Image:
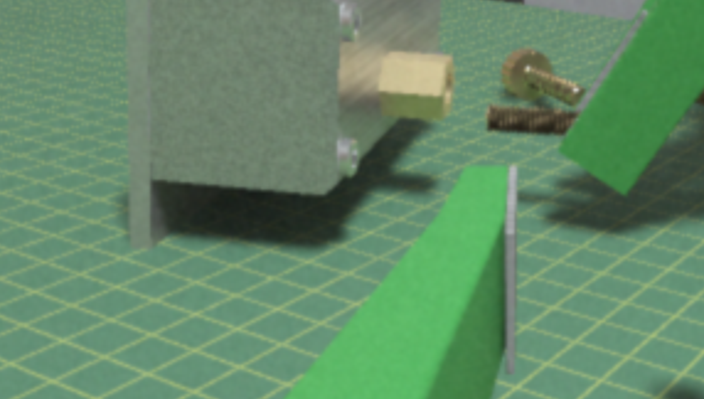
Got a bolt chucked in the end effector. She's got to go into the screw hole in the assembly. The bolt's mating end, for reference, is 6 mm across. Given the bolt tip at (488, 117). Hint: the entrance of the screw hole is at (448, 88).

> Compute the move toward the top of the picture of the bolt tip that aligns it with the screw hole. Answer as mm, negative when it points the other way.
5.4
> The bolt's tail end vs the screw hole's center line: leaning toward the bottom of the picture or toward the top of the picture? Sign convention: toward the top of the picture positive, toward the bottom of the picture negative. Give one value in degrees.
1
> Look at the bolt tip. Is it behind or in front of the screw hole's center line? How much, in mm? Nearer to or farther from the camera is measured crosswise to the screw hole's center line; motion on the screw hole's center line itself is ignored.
Hard to tell from this view: probably between 8.0 mm in front and 4.0 mm behind. I'd look again from closer, or from another side.
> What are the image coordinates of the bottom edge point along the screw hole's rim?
(447, 103)
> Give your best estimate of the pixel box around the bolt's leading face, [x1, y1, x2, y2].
[485, 103, 490, 132]
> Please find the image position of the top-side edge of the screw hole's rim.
(450, 72)
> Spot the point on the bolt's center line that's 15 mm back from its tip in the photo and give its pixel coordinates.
(561, 123)
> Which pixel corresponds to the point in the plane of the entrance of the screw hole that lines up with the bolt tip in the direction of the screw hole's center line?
(448, 114)
